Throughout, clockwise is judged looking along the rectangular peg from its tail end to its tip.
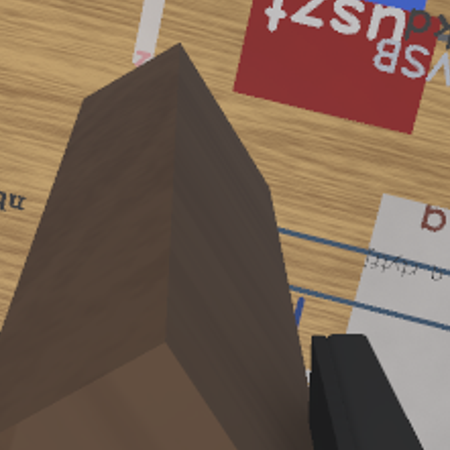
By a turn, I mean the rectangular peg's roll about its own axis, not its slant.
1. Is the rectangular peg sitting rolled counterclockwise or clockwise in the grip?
counterclockwise
